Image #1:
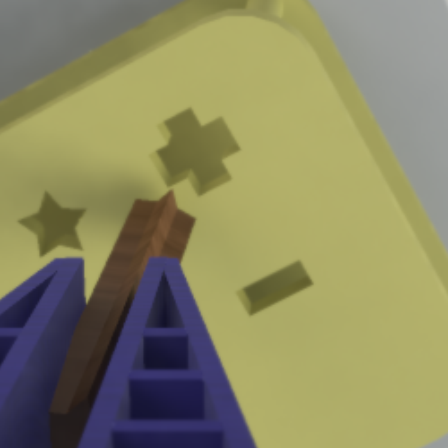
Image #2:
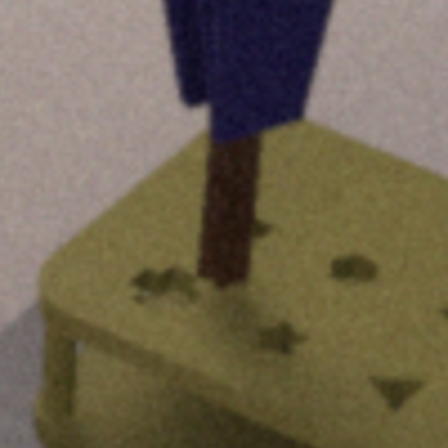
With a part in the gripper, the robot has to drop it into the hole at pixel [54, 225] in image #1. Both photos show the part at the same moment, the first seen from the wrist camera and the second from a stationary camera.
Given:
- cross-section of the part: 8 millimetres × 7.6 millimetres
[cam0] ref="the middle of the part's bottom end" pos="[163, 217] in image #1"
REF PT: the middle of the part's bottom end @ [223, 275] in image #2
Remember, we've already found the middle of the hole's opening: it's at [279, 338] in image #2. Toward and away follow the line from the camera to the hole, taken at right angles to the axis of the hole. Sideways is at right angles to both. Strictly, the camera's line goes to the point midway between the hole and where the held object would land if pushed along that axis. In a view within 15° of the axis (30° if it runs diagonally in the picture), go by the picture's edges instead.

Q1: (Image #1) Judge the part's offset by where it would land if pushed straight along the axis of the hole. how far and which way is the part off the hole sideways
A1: 12 mm right

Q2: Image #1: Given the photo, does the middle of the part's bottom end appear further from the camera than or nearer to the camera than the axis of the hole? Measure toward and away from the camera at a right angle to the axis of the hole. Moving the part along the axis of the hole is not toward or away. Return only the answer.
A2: Nearer

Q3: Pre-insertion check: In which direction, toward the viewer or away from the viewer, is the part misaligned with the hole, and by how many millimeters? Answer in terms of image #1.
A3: Toward the viewer, 8 mm

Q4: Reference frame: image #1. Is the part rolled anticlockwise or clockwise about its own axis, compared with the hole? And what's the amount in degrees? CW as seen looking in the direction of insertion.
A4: 29° clockwise

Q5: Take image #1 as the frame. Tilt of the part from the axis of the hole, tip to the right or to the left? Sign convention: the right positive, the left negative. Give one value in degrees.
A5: +1

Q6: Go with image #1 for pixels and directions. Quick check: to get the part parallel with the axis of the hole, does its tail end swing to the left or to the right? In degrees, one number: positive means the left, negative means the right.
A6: -1

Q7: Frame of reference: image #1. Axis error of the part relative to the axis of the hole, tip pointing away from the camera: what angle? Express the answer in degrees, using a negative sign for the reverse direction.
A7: -1

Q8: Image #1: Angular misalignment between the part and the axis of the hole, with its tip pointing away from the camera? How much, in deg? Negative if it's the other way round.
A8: -1
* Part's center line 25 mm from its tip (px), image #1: [132, 293]
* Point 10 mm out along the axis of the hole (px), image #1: [40, 252]
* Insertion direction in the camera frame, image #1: [0.03, -0.36, 0.93]
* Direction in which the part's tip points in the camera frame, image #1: [0.06, -0.37, 0.93]
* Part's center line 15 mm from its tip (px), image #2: [231, 198]
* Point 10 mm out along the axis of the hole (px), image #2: [282, 286]
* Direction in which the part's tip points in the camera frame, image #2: [-0.16, 0.83, 0.54]
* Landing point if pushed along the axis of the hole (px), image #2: [223, 289]
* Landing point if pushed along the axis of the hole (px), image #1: [165, 210]

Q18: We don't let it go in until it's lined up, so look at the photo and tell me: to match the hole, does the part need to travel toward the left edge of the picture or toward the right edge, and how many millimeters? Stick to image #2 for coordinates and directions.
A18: Toward the right edge, 9 mm

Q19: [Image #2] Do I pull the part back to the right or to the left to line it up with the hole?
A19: right
